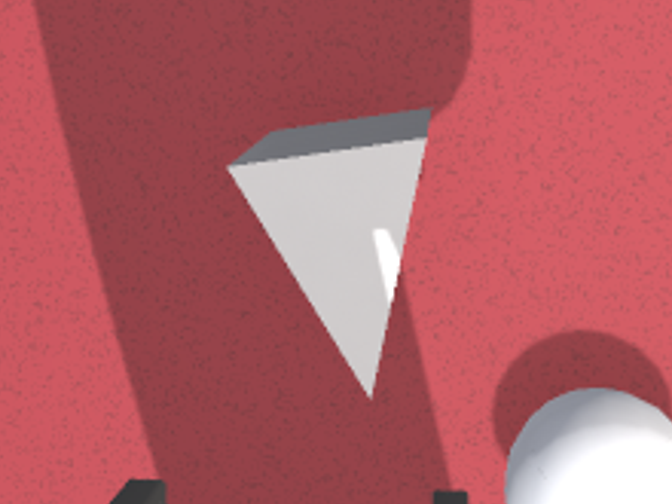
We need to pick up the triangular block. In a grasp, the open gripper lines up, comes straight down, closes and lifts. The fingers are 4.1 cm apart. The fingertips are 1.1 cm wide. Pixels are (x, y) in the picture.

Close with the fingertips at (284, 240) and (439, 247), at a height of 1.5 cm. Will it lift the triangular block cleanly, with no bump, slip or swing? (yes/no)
yes
